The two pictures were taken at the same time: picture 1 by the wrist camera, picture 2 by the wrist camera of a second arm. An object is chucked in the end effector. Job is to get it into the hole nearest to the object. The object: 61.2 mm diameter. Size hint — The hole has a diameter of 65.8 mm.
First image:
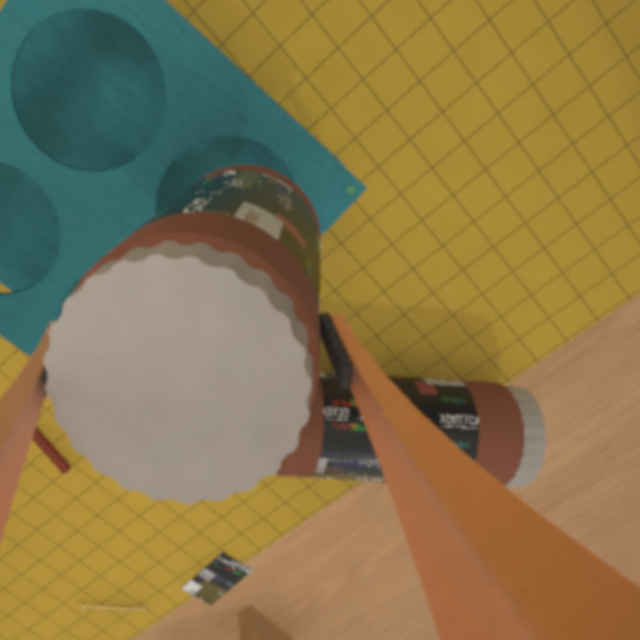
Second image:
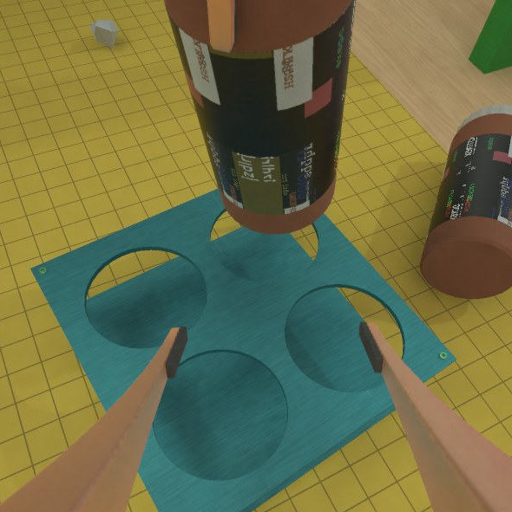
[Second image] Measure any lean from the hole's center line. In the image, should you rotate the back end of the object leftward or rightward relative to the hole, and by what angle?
Rightward, 7°
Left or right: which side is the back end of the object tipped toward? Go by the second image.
Left
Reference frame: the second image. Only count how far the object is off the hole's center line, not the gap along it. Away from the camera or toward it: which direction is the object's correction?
Toward the camera.
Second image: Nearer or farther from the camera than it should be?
farther
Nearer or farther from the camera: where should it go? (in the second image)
nearer
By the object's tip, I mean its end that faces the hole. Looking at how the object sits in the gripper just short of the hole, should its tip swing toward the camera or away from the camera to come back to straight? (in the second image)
Its tip should swing 10° toward the camera.
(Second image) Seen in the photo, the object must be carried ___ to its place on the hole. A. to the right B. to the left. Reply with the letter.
B
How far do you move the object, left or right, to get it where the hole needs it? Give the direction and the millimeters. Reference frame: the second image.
3.9 mm left
